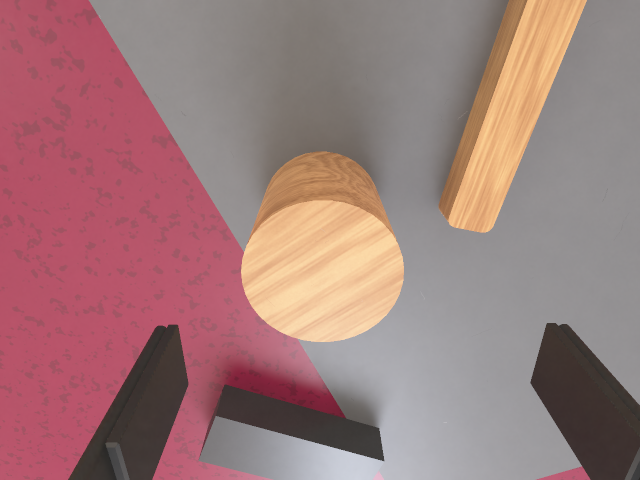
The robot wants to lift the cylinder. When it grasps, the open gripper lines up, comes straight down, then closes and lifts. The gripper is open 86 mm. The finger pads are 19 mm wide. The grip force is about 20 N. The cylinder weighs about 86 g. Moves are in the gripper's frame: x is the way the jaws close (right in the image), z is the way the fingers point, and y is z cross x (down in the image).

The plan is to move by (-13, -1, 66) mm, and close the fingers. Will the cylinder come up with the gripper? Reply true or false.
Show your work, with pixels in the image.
Open fingertips: (199, 237) and (422, 236)
Their height above the table: 37 mm
Way in: clear.
The fingers overlap it by 26 mm from their tips.
Width at the pads: 52 mm
Once gripped, the pads press on it head-on.
Weight: about 86 g
Center of mass: (321, 236), 3 mm horizontally from the middle of where it's gripped
The pads can hold that.
Answer: true

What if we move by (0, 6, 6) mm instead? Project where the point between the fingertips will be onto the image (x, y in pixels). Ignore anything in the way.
(357, 358)

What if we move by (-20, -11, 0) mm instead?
(277, 317)
